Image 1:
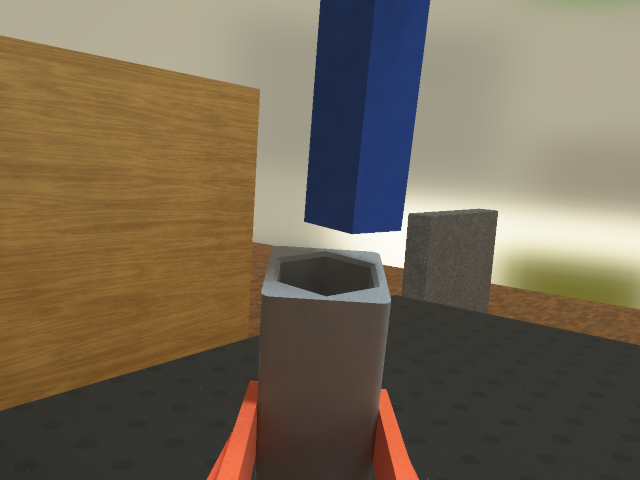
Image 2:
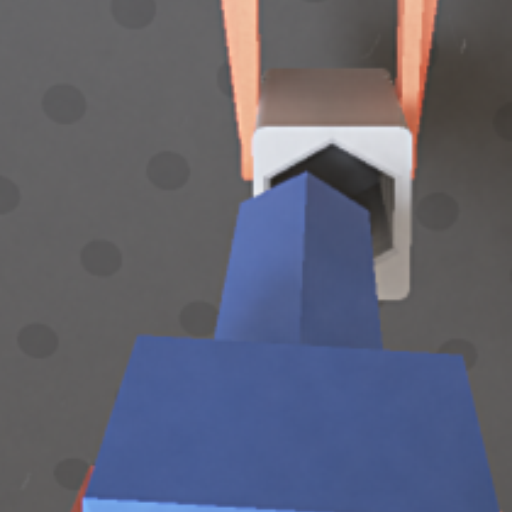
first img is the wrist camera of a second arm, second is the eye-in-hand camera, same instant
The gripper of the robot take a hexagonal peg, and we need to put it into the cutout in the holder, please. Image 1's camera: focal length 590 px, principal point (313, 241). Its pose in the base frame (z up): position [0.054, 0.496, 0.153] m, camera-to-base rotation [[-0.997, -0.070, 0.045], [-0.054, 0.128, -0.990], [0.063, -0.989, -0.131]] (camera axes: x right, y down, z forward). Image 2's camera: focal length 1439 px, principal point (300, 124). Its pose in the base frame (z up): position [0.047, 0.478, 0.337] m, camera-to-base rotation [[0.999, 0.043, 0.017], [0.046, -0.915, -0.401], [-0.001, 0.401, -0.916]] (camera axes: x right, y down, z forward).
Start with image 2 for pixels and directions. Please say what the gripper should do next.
Roll the hexagonal peg 3 deg anticlockwise, as seen from its tail end. Shift the hexagonal peg 4.8 mm to the right and 0.9 mm nearer to the camera. Then guide it straight in.
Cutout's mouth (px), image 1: (326, 271)
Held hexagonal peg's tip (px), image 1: (352, 219)
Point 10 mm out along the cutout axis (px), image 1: (329, 227)
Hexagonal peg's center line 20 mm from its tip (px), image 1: (362, 122)
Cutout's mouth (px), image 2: (332, 214)
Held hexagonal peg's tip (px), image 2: (302, 242)
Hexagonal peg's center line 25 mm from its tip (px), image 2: (299, 300)
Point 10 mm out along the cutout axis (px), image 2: (333, 231)
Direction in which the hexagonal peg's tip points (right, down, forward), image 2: [0.02, -0.24, 0.97]
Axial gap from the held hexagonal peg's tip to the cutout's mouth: 11.8 mm
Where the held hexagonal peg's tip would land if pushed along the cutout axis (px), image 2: (302, 221)
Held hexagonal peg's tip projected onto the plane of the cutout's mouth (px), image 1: (348, 271)
